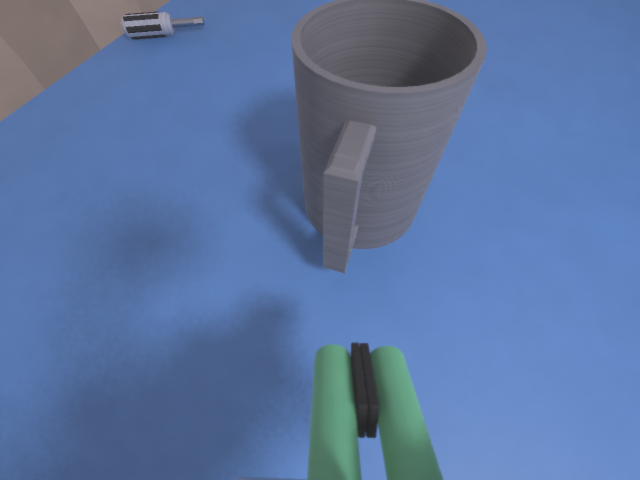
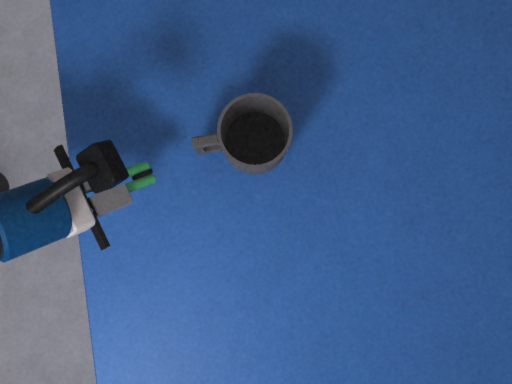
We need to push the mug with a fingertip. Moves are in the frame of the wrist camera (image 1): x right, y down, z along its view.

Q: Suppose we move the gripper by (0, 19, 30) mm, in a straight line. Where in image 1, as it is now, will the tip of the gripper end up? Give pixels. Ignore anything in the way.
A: (349, 374)

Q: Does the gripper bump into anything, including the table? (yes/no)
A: no
